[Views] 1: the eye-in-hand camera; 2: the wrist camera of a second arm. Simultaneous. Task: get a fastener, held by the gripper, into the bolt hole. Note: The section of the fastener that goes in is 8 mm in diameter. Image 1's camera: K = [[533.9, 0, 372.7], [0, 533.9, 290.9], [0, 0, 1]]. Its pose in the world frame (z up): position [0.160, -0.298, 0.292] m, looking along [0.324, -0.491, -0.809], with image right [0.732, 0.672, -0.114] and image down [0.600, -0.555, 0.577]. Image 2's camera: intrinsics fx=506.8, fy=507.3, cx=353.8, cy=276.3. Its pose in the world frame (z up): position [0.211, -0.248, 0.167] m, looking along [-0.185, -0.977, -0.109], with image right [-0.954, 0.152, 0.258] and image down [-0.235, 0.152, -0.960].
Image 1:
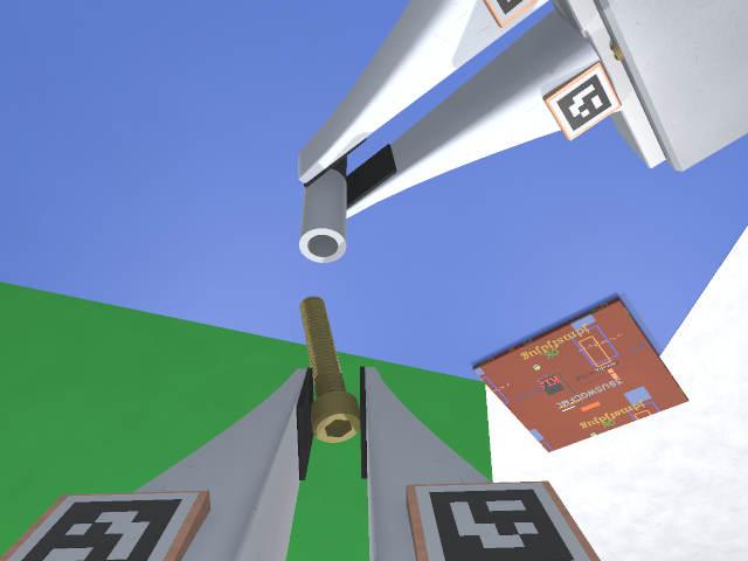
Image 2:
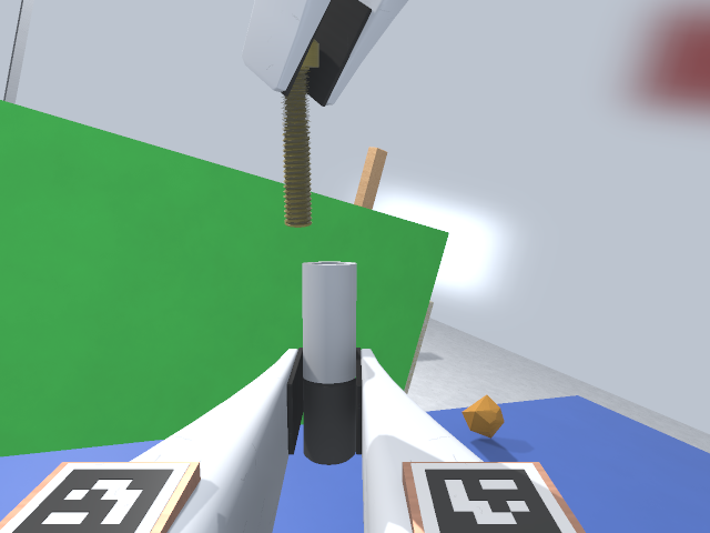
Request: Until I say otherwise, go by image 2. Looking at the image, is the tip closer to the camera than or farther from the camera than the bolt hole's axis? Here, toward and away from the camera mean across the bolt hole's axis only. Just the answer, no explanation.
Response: Farther

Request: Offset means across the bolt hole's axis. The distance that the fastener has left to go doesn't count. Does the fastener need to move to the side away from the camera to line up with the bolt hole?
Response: No

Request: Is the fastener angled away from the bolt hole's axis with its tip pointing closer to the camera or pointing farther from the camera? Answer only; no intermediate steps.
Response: Farther
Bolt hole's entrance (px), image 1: [322, 246]
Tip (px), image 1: [312, 305]
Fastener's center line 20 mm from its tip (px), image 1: [321, 349]
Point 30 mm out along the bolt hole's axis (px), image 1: [319, 323]
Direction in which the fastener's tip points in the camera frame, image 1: [-0.22, -0.60, 0.77]
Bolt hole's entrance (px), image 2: [329, 263]
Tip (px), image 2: [298, 224]
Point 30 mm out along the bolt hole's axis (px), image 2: [329, 147]
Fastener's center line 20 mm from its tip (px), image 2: [296, 152]
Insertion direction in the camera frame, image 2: [0.00, 1.00, 0.09]
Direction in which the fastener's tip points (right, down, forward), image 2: [-0.02, 0.94, 0.34]
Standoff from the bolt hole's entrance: 10.3 mm
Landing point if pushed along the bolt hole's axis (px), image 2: [298, 260]
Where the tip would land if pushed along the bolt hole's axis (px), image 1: [313, 281]

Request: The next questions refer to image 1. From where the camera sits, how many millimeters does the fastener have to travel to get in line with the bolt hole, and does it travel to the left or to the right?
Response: 2.2 mm, to the right

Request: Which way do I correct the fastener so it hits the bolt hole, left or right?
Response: right
